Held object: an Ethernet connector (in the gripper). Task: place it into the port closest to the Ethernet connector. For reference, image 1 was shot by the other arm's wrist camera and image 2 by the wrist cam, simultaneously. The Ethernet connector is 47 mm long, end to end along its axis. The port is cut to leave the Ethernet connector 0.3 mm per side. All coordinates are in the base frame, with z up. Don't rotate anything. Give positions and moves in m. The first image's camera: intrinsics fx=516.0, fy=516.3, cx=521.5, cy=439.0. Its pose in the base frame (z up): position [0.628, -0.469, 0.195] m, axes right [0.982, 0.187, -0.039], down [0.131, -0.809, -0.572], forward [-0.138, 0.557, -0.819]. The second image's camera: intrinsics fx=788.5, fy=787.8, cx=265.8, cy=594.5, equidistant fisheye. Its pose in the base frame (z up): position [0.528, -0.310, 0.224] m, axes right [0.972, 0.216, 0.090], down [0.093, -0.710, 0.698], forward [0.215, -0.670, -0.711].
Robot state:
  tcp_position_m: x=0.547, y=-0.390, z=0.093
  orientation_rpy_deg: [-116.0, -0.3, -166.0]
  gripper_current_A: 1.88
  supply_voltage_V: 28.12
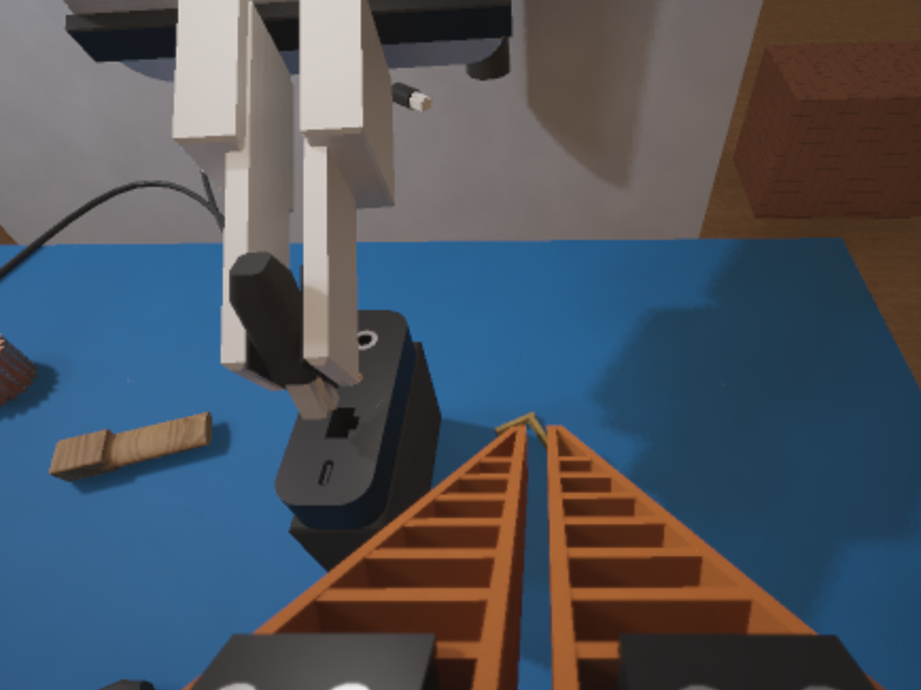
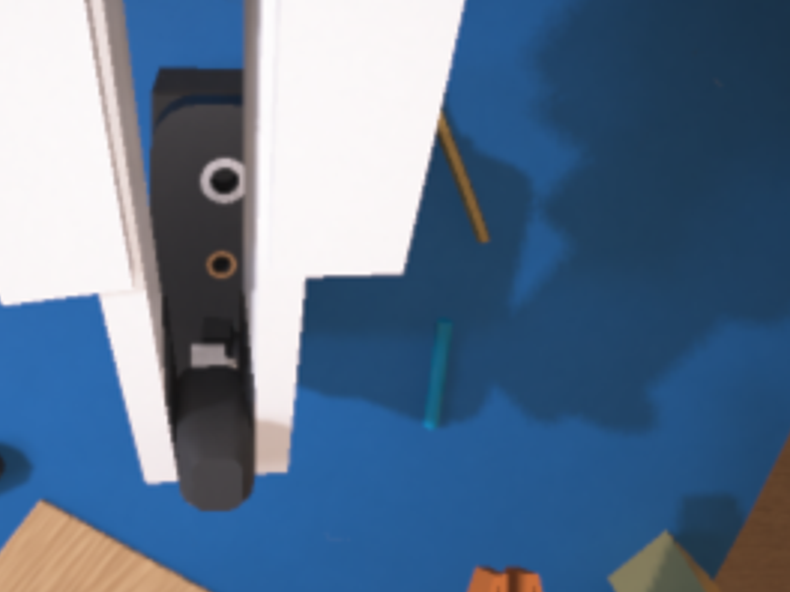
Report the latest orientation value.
[-116.0, -0.3, -166.0]

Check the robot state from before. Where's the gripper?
x=0.547, y=-0.390, z=0.093
